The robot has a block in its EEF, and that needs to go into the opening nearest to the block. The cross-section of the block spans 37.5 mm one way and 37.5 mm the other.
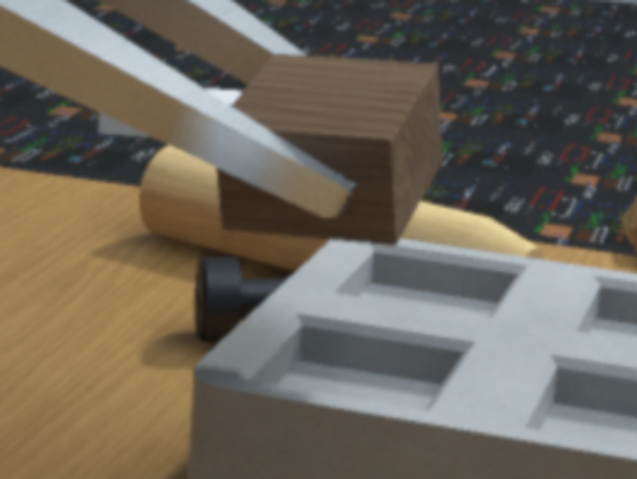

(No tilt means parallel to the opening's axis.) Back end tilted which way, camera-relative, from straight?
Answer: Toward the camera.
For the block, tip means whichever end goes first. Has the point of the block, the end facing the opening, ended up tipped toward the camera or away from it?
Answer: Away from it
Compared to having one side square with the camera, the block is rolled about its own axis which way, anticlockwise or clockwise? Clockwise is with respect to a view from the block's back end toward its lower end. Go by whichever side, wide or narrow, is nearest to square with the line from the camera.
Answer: clockwise
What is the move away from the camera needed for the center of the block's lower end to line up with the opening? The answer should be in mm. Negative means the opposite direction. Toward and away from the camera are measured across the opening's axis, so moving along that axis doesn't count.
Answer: -2.0
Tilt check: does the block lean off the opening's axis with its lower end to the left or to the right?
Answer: right
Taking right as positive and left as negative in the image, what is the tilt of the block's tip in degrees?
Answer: 7°
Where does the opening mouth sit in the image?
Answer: (358,359)
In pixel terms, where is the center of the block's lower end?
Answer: (335,196)
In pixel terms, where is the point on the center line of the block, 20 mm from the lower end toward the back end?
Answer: (329,111)
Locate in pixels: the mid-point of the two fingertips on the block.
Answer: (375,175)
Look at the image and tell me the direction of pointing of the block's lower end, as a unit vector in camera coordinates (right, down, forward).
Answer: [0.04, 0.93, 0.37]
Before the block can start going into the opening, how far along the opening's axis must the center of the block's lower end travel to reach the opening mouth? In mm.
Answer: 35.3 mm
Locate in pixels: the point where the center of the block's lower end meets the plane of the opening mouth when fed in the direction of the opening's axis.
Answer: (324,353)
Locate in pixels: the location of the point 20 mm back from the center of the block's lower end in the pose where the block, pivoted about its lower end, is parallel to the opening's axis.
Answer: (341,105)
